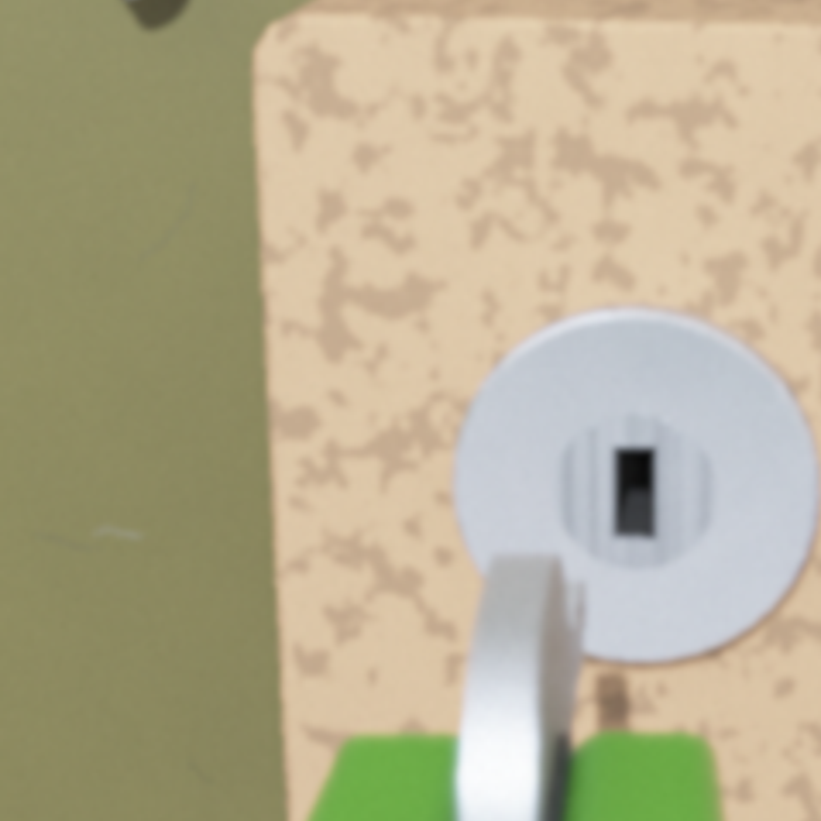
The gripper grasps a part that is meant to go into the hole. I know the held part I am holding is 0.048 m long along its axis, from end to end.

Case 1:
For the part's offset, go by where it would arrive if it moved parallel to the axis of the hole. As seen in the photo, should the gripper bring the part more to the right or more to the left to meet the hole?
It should bring it more to the right.
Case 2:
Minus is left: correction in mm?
2.4 mm
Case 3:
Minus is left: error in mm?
-2.4 mm
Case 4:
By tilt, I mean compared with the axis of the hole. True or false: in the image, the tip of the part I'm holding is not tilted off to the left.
False
